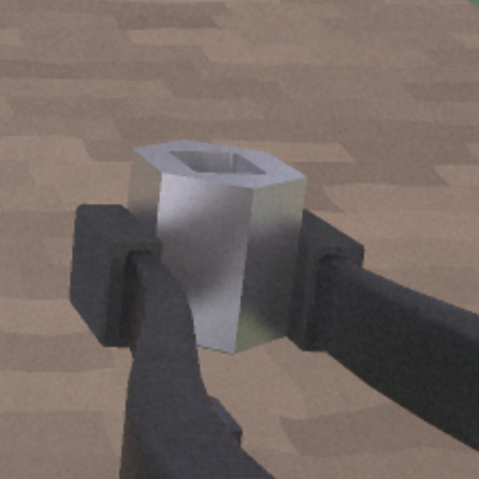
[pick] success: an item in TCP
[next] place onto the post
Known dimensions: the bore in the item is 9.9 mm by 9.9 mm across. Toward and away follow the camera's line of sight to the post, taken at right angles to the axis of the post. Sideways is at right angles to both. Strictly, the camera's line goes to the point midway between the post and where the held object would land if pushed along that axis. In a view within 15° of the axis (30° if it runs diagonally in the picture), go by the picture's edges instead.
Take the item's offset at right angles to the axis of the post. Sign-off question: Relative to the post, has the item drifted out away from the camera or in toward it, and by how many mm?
Out away from the camera, 6 mm
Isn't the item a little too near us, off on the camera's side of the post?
No
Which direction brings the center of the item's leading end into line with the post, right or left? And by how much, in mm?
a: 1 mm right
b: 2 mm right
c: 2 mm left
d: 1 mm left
a
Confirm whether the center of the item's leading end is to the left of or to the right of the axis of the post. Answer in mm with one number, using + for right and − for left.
-1
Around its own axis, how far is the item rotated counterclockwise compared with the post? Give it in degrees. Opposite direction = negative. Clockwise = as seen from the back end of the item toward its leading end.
1
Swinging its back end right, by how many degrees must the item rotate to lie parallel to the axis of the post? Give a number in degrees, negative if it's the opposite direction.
-1
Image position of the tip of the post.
(194, 412)
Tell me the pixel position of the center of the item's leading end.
(199, 318)
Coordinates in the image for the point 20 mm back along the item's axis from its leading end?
(214, 182)
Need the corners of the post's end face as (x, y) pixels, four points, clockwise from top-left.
(148, 394), (215, 396), (244, 431), (173, 429)
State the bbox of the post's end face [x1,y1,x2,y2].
[148, 394, 244, 431]
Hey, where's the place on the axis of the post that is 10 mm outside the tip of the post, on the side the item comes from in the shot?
(201, 343)
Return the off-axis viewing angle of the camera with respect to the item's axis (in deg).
67°
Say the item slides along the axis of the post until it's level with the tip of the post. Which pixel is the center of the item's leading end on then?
(191, 392)
